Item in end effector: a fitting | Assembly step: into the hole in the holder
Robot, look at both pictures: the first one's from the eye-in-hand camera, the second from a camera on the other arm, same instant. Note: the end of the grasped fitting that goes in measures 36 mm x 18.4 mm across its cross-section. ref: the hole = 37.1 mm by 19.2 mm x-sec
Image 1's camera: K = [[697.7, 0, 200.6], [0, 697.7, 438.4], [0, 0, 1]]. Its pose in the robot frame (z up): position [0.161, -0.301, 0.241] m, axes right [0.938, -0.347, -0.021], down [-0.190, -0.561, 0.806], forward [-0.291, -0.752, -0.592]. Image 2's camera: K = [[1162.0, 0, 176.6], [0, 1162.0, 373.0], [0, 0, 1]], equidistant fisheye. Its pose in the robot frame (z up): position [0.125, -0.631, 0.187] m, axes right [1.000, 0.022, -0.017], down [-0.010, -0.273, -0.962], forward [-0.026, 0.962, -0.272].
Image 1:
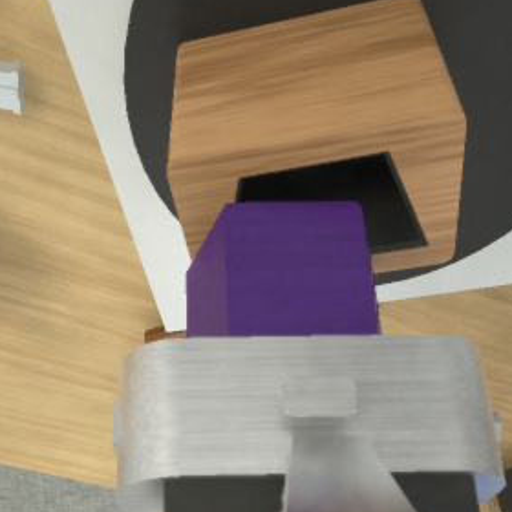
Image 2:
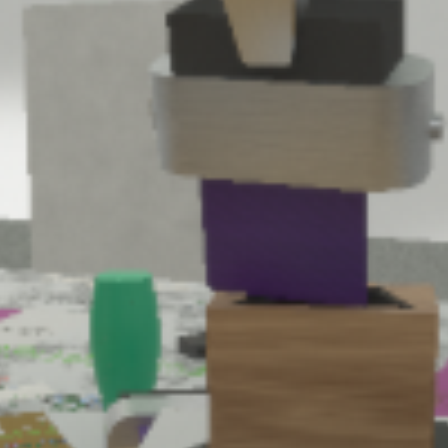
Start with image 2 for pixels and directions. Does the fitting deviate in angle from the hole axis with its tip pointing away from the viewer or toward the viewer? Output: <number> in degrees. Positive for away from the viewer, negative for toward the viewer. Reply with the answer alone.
15

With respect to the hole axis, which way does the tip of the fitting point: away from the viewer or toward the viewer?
Away

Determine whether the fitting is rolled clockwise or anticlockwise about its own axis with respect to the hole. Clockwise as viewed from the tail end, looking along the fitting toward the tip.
Clockwise

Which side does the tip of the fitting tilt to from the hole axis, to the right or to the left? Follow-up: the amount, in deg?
Right, 2°

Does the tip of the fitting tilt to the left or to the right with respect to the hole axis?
Right

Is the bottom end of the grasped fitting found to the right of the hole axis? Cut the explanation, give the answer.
No

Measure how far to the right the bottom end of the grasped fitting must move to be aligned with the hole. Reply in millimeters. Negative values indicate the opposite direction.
6.1
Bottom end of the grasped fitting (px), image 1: (285, 234)
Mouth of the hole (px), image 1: (317, 216)
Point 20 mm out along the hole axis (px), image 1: (326, 292)
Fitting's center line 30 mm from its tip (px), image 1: (297, 385)
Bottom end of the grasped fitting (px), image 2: (297, 281)
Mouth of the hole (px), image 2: (325, 295)
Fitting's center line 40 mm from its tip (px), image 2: (292, 108)
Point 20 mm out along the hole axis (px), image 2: (325, 205)
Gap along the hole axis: 3.2 mm
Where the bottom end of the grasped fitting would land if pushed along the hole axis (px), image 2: (297, 295)
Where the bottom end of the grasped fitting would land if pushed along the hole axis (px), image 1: (284, 223)

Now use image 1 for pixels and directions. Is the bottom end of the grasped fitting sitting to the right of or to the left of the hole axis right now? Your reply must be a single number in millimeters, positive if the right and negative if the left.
-6.0

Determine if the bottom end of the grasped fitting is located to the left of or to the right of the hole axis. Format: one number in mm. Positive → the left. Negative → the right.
6.0
